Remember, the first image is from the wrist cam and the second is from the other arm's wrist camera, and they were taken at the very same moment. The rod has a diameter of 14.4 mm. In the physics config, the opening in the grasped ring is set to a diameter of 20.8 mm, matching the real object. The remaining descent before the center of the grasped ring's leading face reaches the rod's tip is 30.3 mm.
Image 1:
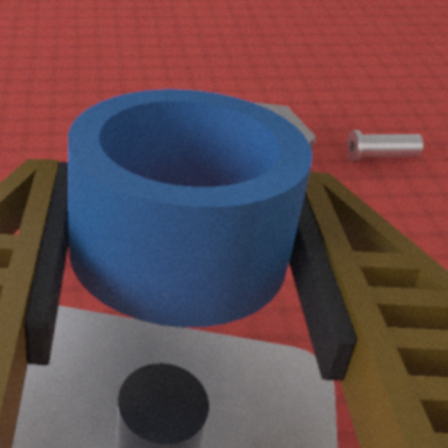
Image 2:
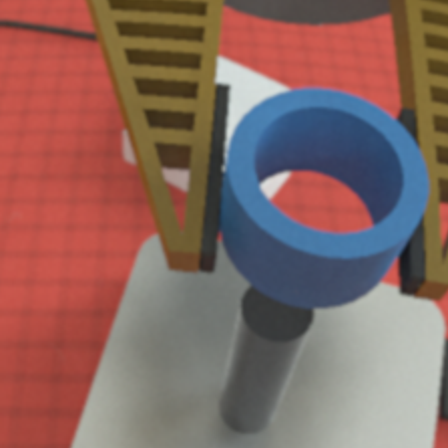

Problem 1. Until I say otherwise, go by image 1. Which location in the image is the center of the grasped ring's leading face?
(176, 252)
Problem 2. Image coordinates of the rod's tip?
(163, 401)
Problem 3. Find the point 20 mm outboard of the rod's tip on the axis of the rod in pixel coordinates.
(172, 321)
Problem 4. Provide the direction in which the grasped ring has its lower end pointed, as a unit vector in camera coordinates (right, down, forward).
[-0.03, 0.83, 0.56]
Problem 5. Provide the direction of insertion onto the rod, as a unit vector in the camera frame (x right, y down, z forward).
[-0.02, 0.74, 0.67]
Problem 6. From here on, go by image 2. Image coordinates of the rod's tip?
(277, 309)
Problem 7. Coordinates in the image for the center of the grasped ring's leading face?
(308, 226)
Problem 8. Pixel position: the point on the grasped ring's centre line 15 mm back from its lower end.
(327, 173)
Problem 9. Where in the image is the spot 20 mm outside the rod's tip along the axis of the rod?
(295, 248)
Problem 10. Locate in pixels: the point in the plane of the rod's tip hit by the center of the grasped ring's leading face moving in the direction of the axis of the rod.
(278, 323)
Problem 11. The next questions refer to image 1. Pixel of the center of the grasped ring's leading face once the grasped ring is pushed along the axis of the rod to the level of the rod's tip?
(161, 383)
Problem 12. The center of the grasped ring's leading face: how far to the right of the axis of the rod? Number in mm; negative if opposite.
-0.6
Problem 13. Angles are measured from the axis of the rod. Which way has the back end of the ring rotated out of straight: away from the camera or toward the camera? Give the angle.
Away from the camera, 8°
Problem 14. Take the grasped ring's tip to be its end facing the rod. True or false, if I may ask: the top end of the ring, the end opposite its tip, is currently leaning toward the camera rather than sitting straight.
False
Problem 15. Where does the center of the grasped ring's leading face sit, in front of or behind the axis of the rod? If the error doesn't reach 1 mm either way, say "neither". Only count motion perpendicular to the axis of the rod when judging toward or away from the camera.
behind
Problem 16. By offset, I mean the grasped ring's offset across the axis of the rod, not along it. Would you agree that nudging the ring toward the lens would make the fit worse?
No
